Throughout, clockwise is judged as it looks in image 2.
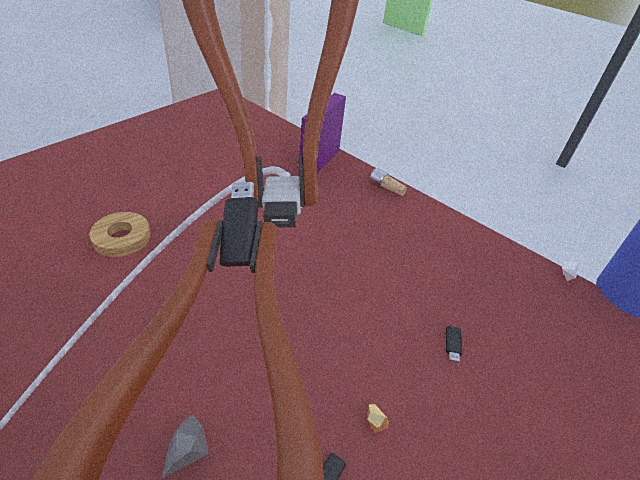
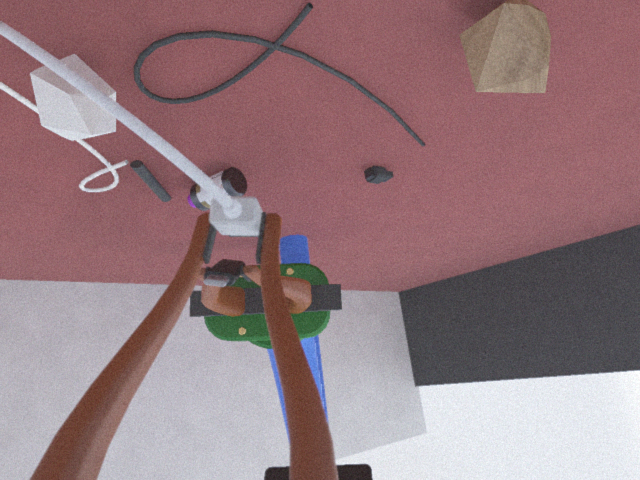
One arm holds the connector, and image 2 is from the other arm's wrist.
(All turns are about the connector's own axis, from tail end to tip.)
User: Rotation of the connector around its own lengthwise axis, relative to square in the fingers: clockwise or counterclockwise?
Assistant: clockwise
